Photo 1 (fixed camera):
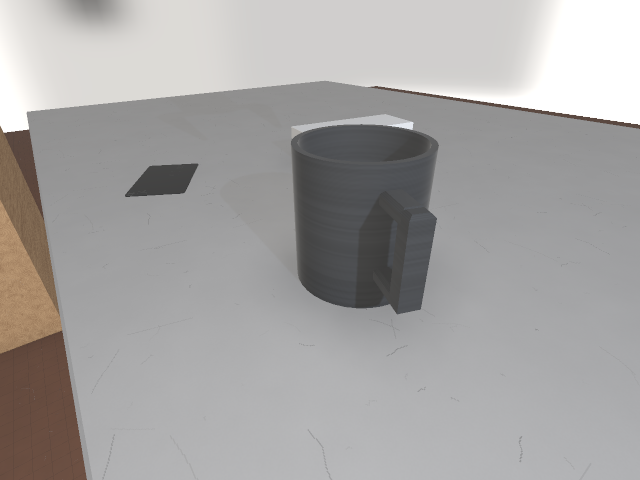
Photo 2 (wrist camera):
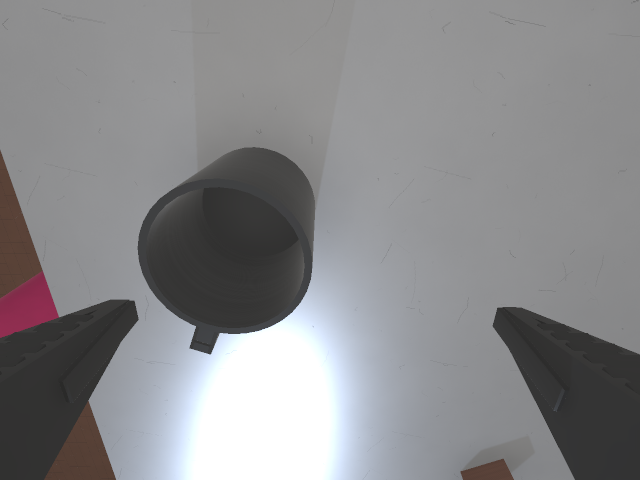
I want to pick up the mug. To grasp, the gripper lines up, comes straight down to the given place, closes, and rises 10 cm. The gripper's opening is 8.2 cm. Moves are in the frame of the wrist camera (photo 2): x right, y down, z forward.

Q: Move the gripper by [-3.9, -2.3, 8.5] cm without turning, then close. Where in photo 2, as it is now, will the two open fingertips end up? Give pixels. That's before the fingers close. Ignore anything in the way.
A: [149, 225] and [323, 229]

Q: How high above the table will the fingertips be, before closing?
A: 6.3 cm

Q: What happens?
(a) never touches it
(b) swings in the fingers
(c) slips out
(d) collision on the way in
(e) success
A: e

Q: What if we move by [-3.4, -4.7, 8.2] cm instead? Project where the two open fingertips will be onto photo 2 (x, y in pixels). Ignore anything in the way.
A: [156, 172] and [332, 176]

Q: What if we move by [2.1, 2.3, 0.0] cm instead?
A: [230, 408] and [586, 414]
